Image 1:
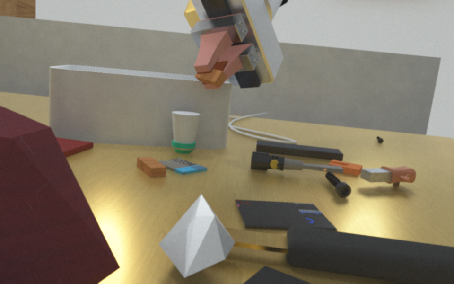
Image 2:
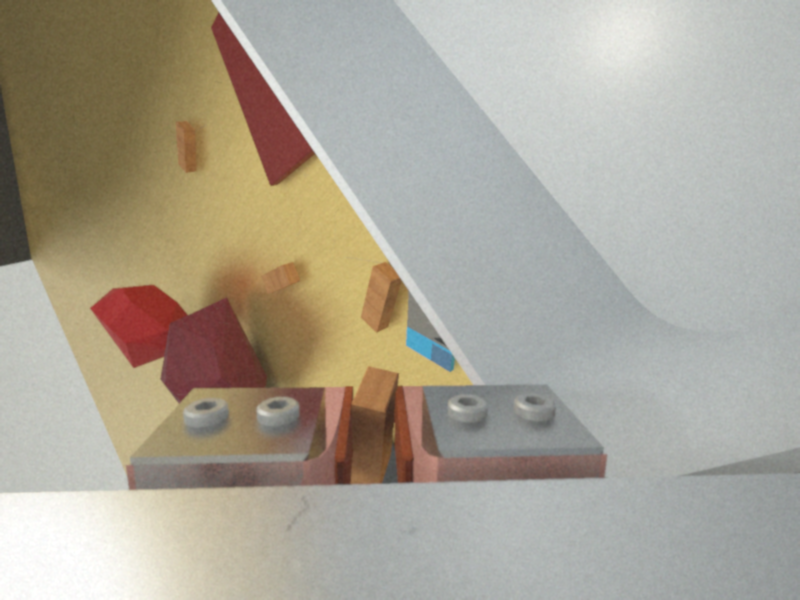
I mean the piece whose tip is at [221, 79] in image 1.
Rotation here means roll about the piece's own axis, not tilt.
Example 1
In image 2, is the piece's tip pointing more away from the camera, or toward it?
away
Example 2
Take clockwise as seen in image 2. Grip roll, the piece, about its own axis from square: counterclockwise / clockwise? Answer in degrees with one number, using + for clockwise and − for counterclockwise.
+17
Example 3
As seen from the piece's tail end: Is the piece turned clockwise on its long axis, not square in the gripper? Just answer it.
yes
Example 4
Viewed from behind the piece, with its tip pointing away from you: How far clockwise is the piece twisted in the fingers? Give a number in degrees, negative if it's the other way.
+17
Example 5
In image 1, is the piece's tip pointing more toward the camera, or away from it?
toward
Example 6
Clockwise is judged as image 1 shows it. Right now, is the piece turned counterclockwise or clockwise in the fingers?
counterclockwise
